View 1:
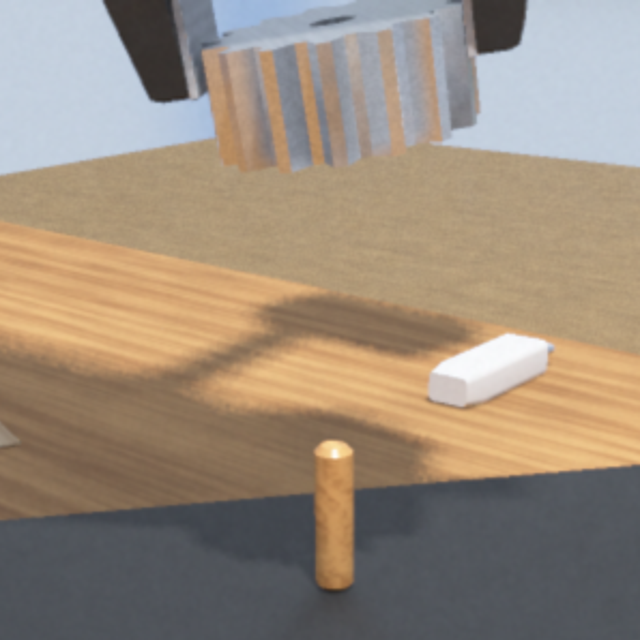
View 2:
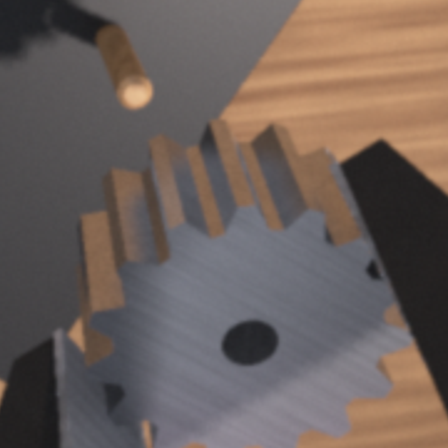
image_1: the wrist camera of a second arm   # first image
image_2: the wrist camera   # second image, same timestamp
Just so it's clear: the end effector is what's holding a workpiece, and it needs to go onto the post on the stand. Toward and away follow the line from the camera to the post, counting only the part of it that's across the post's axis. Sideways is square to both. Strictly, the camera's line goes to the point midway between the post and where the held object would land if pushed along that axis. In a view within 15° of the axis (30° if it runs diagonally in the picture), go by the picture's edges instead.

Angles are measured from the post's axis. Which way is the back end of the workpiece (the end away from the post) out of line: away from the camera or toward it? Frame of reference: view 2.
Away from the camera

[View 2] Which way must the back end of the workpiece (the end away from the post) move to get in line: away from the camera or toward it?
Toward it

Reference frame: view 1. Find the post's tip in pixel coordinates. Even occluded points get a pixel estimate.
x=333, y=444

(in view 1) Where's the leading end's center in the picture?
x=348, y=136

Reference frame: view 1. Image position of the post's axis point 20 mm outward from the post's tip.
x=332, y=319

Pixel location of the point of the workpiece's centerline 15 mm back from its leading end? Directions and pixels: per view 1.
x=332, y=23

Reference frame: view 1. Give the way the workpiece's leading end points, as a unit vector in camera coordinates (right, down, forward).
[0.17, 0.84, 0.51]

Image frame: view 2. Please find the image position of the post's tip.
x=135, y=94

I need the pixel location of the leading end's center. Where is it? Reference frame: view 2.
x=221, y=244

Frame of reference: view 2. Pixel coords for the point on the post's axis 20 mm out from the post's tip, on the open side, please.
x=161, y=154

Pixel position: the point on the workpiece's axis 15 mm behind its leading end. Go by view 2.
x=249, y=341

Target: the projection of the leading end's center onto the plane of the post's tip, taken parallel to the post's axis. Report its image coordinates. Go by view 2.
x=145, y=83

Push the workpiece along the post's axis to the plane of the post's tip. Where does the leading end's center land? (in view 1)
x=349, y=444

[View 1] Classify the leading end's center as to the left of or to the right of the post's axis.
right

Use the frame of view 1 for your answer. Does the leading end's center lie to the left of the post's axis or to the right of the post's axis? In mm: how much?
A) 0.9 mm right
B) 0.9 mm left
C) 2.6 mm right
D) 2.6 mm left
C
